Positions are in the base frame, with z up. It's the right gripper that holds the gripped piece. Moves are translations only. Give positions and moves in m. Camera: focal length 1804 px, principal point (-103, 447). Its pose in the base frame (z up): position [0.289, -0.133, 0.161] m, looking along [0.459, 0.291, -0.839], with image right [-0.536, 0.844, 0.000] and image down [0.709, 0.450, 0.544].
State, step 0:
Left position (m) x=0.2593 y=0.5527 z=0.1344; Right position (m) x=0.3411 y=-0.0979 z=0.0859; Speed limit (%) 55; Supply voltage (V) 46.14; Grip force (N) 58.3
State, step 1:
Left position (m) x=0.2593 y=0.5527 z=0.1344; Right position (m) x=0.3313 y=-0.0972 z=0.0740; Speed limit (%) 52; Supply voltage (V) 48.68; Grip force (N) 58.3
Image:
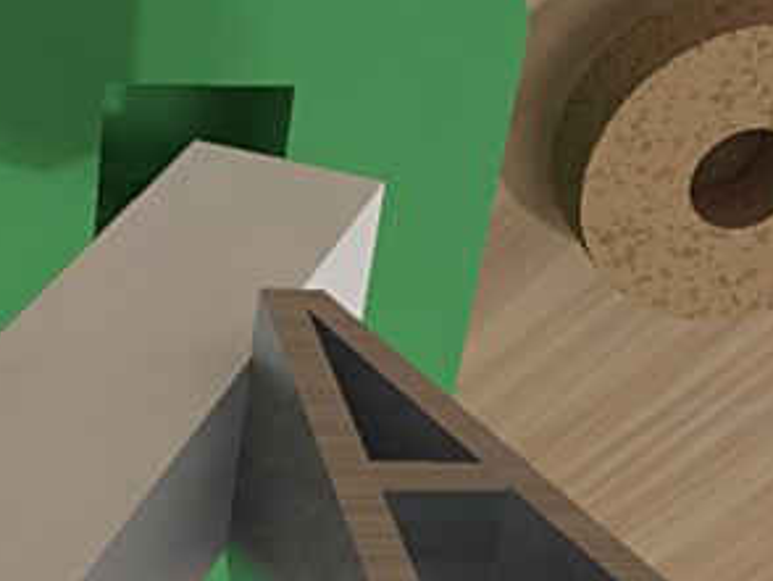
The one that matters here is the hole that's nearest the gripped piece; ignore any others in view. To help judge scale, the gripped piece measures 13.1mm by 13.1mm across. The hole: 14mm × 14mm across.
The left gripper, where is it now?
x=0.2593 y=0.5527 z=0.1344
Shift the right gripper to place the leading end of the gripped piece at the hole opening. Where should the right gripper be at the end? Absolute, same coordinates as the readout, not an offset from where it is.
x=0.3342 y=-0.0997 z=0.0591
